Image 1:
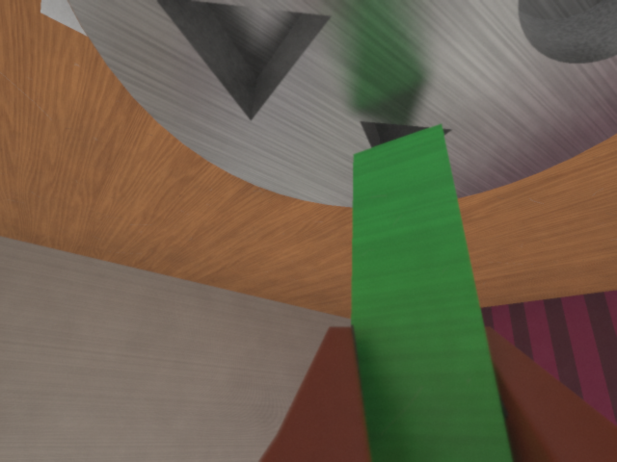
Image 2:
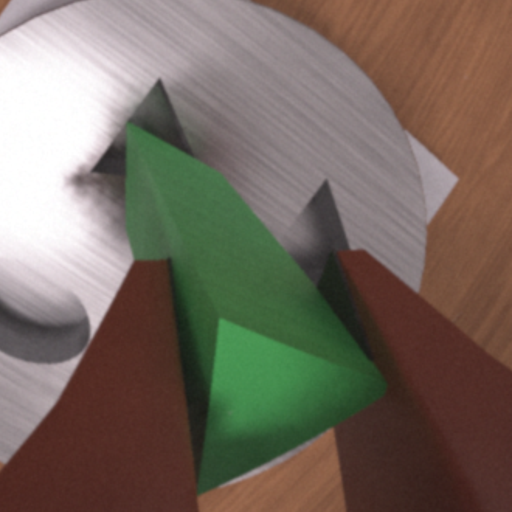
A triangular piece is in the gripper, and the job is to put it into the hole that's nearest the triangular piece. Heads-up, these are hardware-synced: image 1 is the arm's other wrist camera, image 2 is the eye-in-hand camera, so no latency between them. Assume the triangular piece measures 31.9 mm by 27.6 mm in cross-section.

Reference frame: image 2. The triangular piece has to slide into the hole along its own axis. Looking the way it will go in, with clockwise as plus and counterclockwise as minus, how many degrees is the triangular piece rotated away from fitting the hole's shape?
-36°
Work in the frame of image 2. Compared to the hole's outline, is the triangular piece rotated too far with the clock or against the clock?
against
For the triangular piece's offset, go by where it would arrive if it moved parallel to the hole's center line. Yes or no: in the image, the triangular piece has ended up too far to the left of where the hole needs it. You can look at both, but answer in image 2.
No
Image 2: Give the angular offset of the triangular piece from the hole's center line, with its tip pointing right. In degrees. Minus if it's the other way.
-4
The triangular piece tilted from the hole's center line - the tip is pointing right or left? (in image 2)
Left
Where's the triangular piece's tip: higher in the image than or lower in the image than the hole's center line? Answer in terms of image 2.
Lower
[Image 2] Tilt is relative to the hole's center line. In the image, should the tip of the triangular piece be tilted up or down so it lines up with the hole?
down
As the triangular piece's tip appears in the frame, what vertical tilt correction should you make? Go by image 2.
Tip tilted down
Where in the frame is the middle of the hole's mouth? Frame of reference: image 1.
(398, 144)
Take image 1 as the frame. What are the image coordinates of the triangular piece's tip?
(403, 156)
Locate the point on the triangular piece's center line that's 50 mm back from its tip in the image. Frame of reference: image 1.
(416, 280)
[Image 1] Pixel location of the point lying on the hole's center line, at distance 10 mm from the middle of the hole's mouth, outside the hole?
(401, 163)
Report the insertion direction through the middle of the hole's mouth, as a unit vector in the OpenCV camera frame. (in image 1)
[0.01, -0.85, 0.52]
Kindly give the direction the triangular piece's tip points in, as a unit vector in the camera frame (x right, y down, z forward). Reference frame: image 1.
[0.07, -0.81, 0.58]
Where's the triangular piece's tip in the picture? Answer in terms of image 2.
(158, 175)
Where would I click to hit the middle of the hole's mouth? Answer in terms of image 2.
(152, 144)
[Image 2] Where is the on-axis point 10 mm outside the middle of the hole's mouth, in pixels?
(155, 151)
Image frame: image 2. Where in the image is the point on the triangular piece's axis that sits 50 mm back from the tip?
(197, 252)
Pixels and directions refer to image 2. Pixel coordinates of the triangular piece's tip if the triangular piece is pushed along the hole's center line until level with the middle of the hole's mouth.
(154, 165)
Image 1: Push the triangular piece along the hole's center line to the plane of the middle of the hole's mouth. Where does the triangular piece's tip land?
(399, 132)
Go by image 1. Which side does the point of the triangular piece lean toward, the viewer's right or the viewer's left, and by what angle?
The viewer's right, 2°
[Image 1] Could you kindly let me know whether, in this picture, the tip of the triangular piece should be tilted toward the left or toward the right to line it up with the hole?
The tip should be tilted toward the left.
